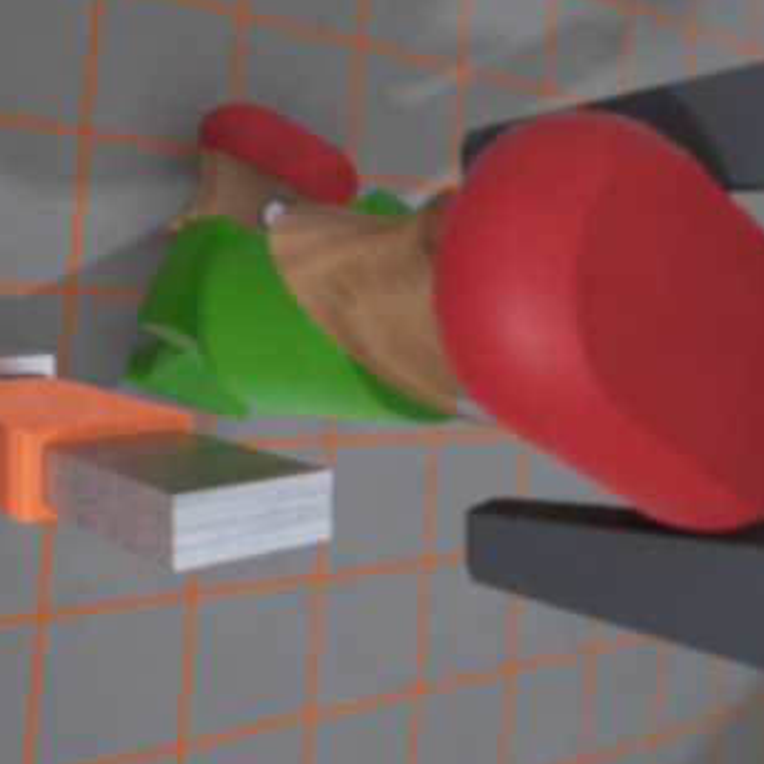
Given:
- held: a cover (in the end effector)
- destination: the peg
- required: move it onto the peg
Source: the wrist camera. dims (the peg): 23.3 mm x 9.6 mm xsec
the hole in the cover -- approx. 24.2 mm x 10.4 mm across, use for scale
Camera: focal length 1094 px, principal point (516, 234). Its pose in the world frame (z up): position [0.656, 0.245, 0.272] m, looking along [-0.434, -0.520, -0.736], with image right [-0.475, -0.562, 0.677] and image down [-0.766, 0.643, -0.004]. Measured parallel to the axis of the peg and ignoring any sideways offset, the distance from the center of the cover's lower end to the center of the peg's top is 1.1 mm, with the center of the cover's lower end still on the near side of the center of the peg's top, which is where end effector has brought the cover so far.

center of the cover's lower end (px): (249, 319)
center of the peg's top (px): (256, 518)
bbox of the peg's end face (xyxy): [173, 470, 331, 572]
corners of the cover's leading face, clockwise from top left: (185, 215), (350, 317), (308, 415), (131, 321)
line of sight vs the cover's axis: 30°
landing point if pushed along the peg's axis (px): (245, 319)
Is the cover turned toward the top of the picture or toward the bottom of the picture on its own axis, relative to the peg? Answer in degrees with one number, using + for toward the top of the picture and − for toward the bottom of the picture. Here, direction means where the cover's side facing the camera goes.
29
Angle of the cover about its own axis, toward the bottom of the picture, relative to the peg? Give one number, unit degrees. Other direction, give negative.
-29
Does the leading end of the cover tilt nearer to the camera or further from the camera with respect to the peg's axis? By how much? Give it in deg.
1° nearer
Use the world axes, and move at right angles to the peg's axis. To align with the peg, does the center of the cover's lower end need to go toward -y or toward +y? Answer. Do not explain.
+y
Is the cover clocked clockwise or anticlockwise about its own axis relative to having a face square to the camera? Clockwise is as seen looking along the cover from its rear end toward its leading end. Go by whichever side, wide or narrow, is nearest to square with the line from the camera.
clockwise
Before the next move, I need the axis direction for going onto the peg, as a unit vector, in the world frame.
[0.00, 0.00, -1.00]
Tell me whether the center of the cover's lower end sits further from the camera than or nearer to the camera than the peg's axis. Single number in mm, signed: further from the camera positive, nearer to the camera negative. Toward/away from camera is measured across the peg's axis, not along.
-9.9
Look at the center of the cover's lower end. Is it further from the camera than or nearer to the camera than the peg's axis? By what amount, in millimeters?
9.9 mm nearer
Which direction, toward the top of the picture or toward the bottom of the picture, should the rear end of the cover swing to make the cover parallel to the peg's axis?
down
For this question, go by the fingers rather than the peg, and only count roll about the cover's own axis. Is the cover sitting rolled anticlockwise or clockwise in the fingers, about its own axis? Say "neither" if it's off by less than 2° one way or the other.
clockwise
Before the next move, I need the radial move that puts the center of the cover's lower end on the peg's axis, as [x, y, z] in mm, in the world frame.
[-21.4, 15.9, 0.0]
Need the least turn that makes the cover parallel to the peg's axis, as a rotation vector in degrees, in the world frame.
[-3, -1, 0]
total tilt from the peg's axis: 3°
